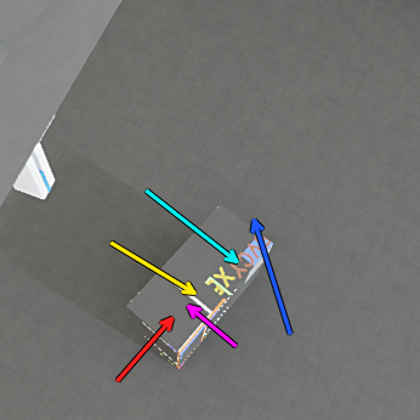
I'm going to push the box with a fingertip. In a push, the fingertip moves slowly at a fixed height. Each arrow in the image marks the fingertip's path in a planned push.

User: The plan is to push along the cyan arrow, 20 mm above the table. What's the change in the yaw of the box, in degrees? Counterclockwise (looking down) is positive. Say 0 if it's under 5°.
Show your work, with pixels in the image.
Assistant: The push goes from [147, 191] to [236, 261].
In the image, it goes mostly right.
The center of mass is at [198, 288].
The push's line passes above the center of mass.
Pushing right, above the center of mass, turns it clockwise.
Answer: -41
